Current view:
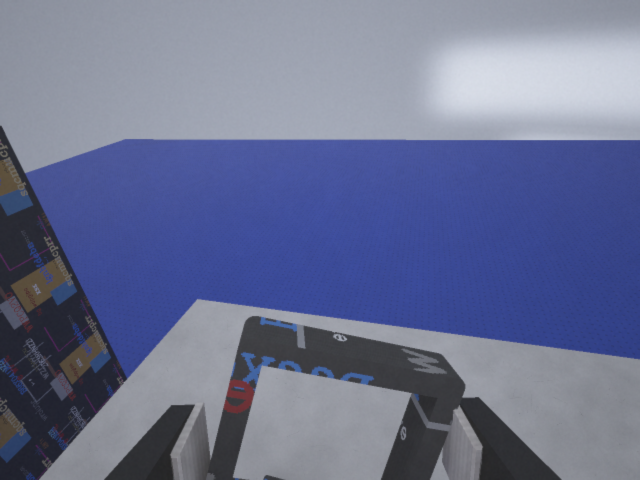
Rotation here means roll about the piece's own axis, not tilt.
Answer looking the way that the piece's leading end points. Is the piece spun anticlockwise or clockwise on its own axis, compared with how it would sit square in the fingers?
clockwise
